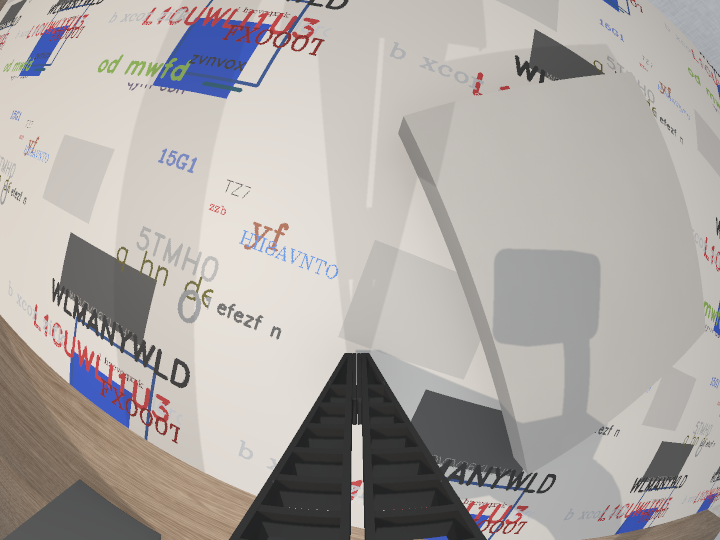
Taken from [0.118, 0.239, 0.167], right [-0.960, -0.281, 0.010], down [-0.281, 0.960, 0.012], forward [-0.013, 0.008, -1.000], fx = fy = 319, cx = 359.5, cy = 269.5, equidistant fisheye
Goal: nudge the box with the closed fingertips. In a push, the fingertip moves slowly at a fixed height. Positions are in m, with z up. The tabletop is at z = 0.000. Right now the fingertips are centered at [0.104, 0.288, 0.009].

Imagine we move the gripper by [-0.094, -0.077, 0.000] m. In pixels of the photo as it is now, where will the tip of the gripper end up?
[553, 272]

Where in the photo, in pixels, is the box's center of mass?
[606, 249]

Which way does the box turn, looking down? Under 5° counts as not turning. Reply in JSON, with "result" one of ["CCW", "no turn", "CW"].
{"result": "no turn"}
